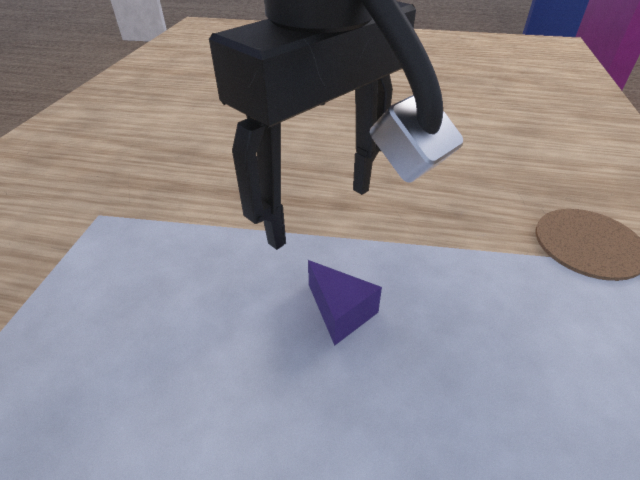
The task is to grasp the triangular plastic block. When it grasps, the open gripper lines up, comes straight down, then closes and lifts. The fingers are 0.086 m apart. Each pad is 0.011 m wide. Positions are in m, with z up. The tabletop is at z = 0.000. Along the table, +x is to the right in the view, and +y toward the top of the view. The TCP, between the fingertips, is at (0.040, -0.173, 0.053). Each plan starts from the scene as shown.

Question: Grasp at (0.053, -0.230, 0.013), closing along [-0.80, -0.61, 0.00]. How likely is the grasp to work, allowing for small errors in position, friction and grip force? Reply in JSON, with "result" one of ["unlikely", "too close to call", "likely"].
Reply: {"result": "likely"}

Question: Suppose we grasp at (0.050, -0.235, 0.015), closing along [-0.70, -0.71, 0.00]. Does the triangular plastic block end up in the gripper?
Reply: Yes.

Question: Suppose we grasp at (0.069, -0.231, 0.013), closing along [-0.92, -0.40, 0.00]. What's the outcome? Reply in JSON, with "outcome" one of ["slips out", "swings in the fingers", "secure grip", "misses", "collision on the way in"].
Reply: {"outcome": "secure grip"}
